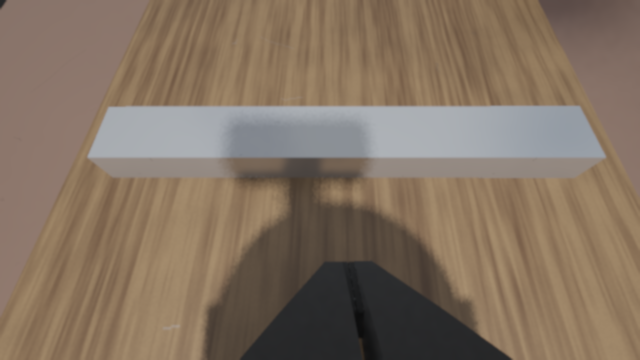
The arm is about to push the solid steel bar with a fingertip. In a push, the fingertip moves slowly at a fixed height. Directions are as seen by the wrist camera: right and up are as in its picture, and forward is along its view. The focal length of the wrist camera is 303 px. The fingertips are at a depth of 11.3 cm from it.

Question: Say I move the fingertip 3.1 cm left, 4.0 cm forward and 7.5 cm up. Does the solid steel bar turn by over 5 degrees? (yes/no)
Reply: yes
